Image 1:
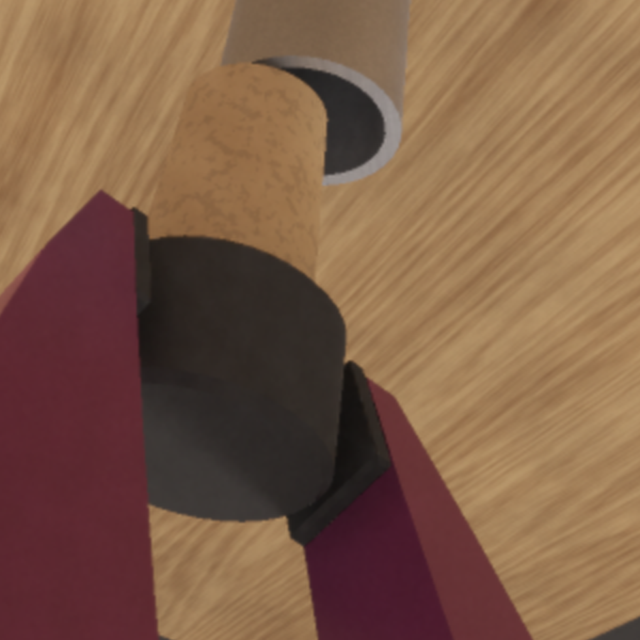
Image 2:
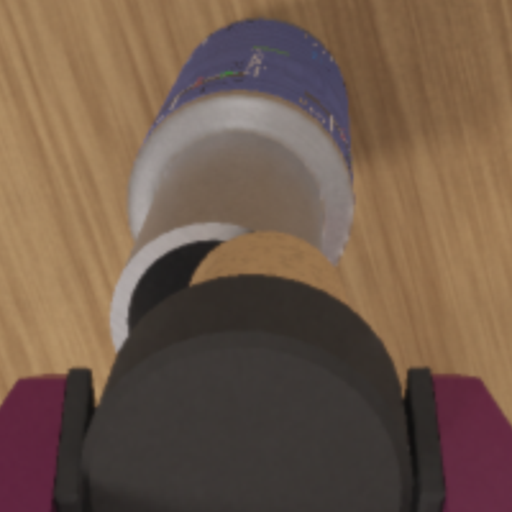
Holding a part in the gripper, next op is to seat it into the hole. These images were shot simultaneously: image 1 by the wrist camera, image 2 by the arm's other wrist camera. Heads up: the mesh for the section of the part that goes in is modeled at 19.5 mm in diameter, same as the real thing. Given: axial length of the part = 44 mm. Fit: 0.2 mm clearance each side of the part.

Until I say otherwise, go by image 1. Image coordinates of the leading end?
(255, 113)

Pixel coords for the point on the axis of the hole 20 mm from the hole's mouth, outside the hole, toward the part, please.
(284, 258)

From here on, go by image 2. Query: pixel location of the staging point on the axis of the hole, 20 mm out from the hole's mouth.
(200, 396)

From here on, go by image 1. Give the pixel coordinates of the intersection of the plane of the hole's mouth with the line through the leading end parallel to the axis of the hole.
(256, 107)

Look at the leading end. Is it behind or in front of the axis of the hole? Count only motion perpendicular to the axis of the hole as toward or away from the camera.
In front

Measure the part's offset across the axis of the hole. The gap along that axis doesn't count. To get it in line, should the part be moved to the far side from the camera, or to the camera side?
To the far side from the camera, 1.2 mm.

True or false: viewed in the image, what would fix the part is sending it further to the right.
True

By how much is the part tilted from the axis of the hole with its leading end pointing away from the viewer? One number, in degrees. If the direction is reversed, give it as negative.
0

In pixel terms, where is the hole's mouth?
(304, 123)

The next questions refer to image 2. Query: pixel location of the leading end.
(266, 308)

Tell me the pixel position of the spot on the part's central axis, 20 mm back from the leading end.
(258, 378)

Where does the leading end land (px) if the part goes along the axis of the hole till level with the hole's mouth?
(267, 304)

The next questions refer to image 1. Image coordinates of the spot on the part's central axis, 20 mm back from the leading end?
(229, 248)

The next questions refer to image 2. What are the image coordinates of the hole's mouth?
(215, 324)

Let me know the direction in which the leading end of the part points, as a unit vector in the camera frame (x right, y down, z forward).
[0.03, -0.39, 0.92]

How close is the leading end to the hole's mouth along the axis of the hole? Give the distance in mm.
1.0 mm
